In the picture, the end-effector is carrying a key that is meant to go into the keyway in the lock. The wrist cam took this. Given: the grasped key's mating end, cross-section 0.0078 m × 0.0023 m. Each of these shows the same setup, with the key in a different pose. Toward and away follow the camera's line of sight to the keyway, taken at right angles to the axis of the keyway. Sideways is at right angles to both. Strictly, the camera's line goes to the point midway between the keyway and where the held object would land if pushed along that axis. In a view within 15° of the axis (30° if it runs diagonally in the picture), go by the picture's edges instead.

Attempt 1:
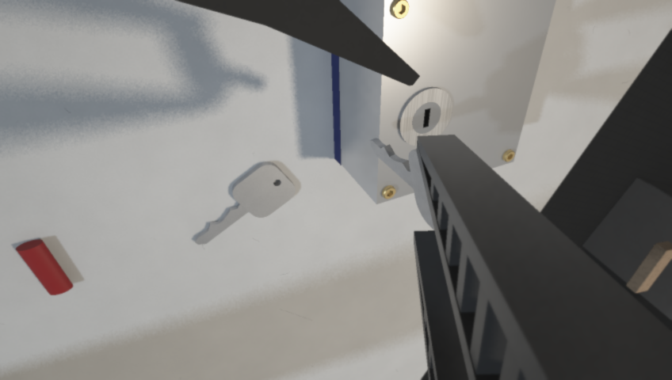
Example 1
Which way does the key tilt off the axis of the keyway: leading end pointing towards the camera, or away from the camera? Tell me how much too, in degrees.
7.0° away

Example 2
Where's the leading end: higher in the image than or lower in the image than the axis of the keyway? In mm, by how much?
20 mm lower

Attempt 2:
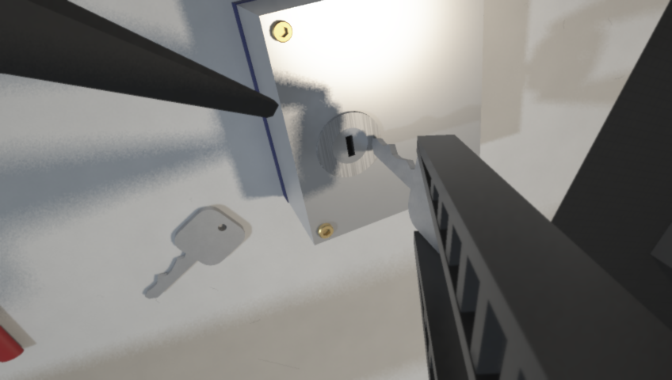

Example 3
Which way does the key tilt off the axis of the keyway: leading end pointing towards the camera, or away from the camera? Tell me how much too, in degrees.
1.4° away

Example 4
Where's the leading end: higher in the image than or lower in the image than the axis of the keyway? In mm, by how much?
7 mm higher

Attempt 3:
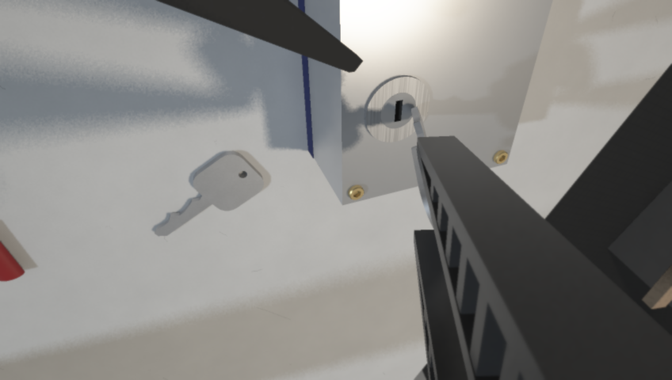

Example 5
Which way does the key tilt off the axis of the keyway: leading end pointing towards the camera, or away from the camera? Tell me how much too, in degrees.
10.6° away

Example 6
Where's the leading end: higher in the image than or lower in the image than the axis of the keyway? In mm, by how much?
4 mm higher

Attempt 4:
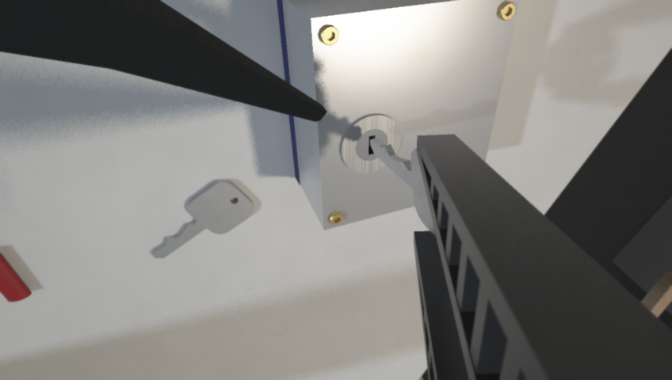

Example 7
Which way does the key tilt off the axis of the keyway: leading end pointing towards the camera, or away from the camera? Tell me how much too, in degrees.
4.5° away

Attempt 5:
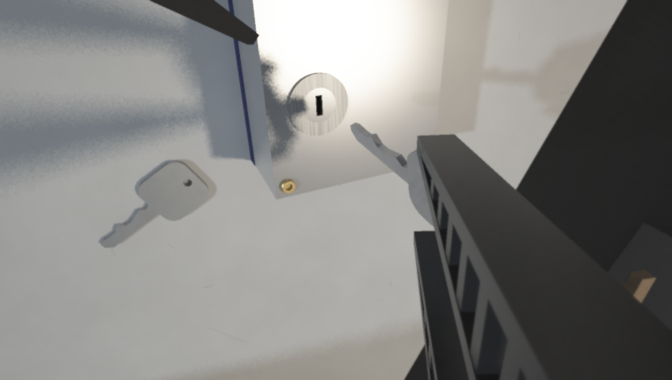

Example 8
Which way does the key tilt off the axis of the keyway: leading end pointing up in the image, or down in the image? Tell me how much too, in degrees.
10.5° up

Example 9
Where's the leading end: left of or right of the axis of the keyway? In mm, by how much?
3 mm right

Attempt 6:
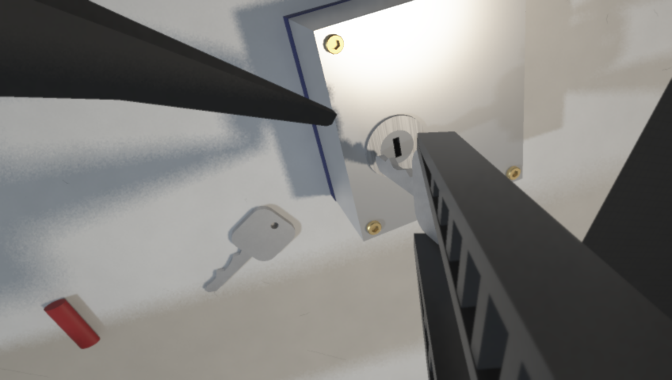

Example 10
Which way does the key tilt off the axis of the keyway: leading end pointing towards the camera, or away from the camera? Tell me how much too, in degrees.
6.3° away

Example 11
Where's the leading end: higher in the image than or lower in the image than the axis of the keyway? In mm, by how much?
8 mm lower

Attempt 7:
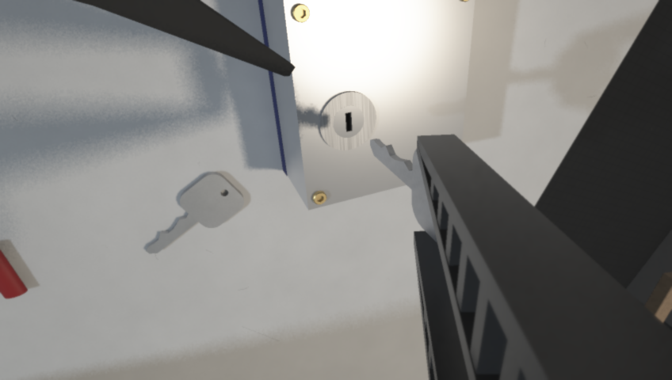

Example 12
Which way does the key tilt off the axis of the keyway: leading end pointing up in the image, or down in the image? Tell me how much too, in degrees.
0.1° down

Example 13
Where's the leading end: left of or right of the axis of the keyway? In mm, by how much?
0 mm
